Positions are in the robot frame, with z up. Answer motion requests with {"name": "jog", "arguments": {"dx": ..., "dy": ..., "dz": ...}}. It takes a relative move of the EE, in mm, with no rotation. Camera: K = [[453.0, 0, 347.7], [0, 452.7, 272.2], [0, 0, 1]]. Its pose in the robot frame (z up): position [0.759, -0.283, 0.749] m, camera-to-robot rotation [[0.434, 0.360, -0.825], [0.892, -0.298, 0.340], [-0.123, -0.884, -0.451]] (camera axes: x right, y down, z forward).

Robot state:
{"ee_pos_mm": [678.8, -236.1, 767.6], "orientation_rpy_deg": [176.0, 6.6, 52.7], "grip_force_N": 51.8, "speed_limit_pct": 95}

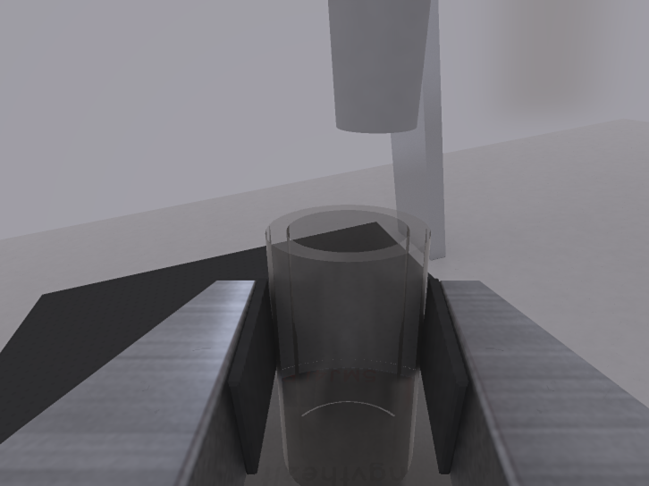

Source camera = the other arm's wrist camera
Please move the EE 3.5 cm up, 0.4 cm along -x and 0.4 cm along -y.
{"name": "jog", "arguments": {"dx": -4.0, "dy": -4.0, "dz": 35.0}}
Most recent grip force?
51.8 N
